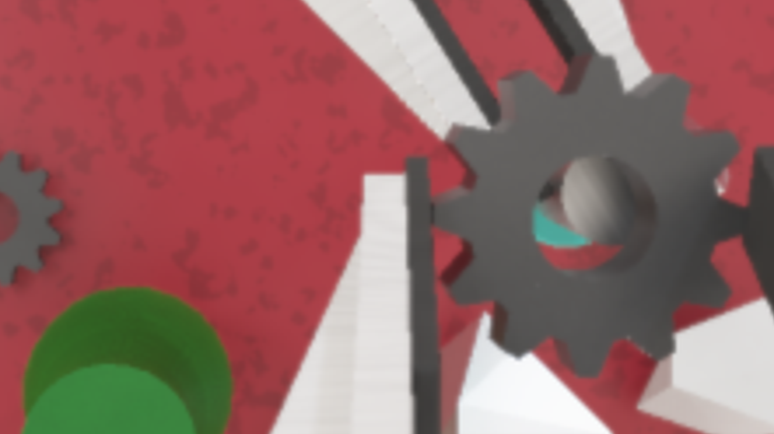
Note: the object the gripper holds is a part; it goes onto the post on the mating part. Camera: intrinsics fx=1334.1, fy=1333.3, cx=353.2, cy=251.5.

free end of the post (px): (615, 193)
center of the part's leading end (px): (576, 211)
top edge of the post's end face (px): (616, 140)
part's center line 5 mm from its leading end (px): (589, 216)
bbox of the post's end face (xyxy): [562, 140, 669, 246]
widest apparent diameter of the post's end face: 108 px
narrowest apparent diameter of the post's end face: 105 px
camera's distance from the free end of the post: 14.7 cm
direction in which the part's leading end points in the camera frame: [-0.09, -0.13, 0.99]
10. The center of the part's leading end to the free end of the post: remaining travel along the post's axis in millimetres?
Can't tell exactly from nearly end-on: roughly 0 to 16 mm. A side view would settle it.
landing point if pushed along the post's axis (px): (563, 206)
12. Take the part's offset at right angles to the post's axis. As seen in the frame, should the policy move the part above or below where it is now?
Above
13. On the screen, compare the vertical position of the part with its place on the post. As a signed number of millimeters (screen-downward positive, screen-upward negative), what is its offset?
+1.4 mm
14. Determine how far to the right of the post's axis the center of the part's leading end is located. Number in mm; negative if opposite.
-5.6
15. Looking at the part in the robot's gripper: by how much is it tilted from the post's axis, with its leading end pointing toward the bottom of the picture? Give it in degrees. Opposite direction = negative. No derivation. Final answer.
-3.0
